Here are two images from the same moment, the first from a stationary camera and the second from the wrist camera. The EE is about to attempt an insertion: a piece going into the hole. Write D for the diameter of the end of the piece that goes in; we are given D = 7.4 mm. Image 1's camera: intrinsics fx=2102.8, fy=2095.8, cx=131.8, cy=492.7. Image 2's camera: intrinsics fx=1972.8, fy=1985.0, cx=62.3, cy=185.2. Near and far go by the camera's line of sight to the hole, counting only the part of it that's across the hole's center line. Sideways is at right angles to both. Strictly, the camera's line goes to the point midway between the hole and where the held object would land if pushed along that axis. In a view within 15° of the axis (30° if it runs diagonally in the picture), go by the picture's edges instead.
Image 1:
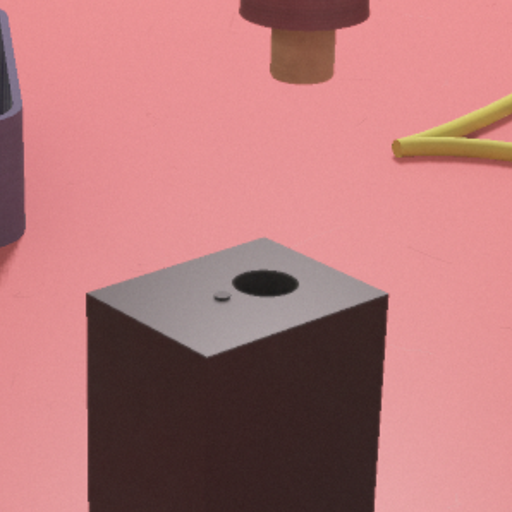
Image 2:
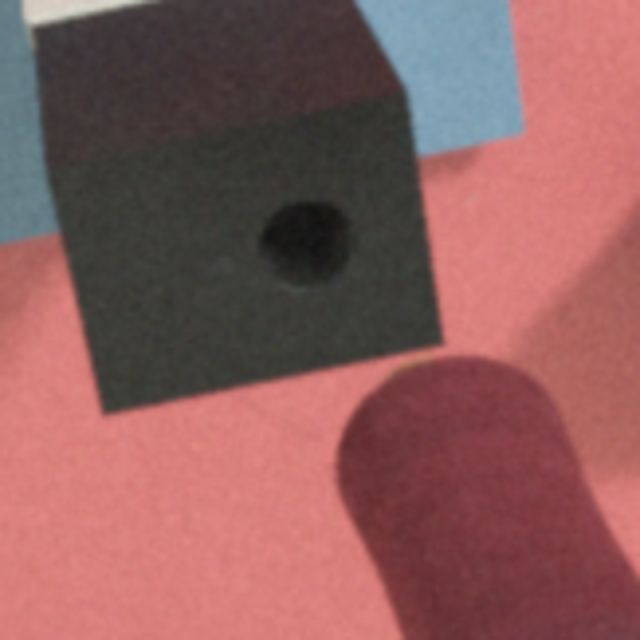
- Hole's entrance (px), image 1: [265, 283]
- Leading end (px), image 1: [301, 75]
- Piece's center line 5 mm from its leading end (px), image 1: [303, 32]
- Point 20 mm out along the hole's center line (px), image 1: [271, 124]
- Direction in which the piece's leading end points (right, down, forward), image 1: [0.00, 0.88, 0.48]
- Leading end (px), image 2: [426, 403]
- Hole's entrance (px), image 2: [306, 246]
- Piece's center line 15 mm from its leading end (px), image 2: [480, 525]
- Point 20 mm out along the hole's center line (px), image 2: [352, 369]
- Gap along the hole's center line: 25.3 mm
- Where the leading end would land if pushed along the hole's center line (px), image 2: [357, 242]
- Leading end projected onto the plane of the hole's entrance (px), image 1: [293, 276]
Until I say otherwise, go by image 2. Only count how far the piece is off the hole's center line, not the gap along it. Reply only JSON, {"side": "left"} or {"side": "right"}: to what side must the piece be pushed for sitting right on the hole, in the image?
{"side": "left"}
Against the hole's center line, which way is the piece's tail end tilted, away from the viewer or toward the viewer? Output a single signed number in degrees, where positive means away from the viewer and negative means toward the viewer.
-0.7
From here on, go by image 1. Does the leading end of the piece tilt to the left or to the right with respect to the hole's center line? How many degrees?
0.3 deg right
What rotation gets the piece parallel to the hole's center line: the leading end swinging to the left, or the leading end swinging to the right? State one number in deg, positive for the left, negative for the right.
0.3
